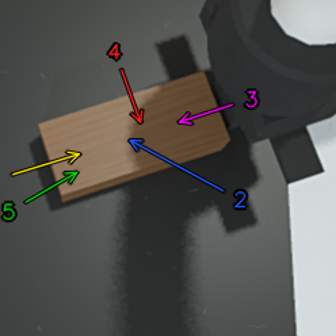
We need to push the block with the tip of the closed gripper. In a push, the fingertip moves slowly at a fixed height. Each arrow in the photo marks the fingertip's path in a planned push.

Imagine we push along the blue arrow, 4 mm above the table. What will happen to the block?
It slides, and turns counterclockwise by about 10° (seen from above).
